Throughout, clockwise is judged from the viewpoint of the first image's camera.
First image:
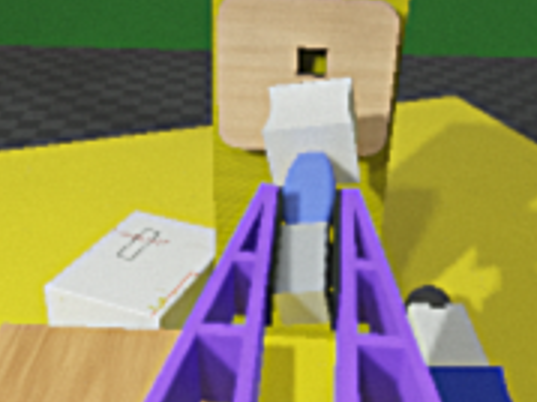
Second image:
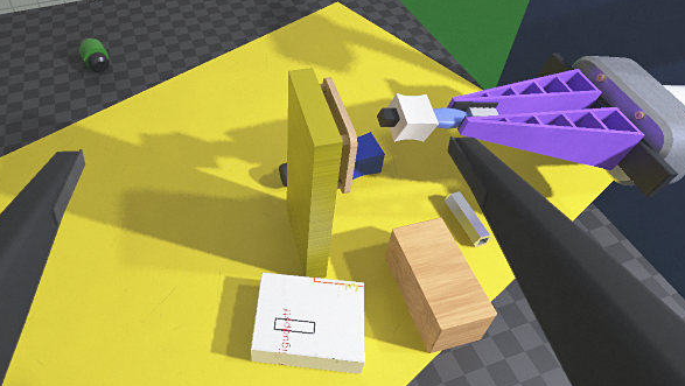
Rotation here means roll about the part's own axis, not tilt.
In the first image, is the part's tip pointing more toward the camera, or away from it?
away
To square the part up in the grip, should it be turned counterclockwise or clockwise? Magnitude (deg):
clockwise, 11.2°
